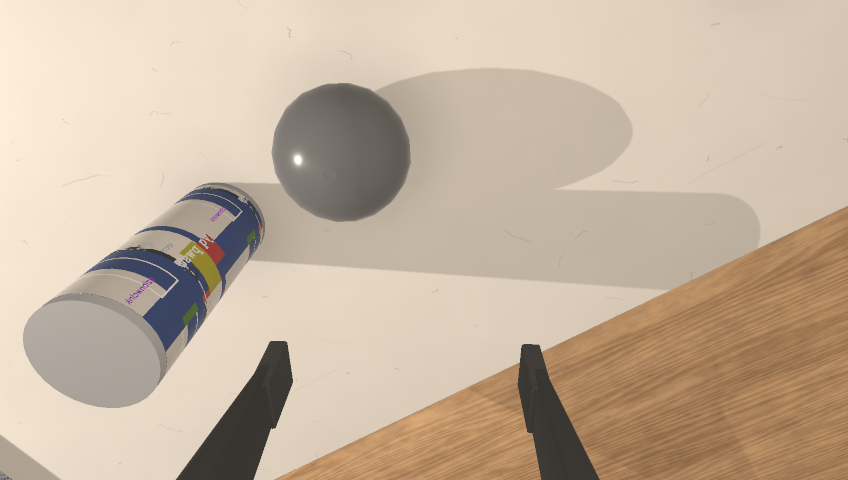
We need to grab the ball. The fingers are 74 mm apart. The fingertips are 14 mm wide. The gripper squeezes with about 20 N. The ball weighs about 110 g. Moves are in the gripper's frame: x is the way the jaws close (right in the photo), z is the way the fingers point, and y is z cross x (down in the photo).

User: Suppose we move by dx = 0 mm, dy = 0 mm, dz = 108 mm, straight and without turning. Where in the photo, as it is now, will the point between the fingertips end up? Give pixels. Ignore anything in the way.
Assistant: [417, 226]

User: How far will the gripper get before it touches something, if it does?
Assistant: About 102 mm

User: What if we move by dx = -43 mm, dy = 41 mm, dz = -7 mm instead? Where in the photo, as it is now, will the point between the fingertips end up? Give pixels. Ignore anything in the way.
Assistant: [282, 469]

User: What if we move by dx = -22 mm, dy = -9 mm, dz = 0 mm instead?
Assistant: [334, 340]

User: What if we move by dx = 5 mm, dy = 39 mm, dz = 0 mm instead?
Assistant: [421, 450]

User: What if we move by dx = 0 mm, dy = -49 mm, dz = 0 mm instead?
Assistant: [400, 224]

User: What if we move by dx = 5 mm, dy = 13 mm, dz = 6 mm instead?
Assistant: [420, 381]

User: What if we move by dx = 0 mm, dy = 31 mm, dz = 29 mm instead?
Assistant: [410, 377]

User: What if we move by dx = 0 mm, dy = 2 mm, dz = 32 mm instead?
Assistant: [409, 314]
